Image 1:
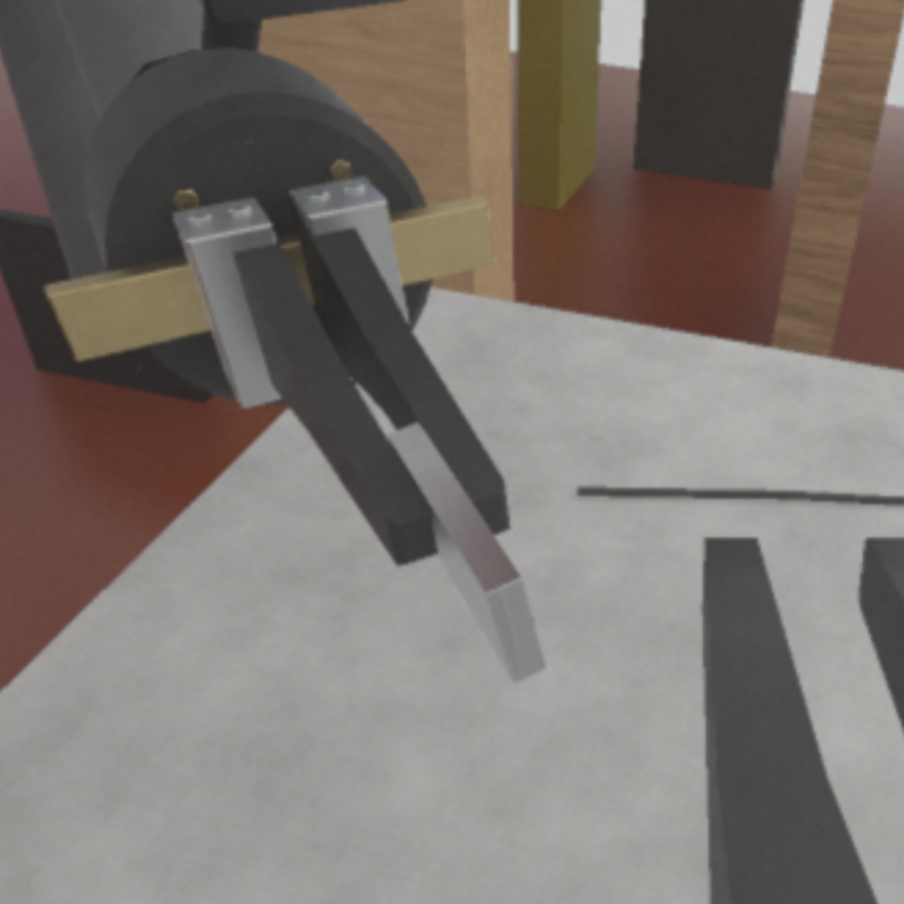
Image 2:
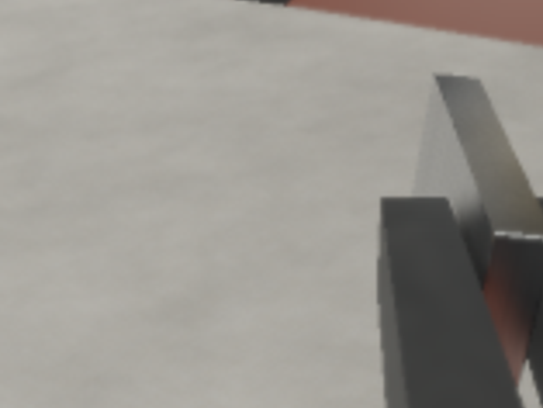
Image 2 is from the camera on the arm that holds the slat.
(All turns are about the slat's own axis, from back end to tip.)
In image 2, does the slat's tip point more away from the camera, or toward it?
Away

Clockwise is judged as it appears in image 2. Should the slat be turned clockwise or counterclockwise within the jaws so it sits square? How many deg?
Counterclockwise, 6°
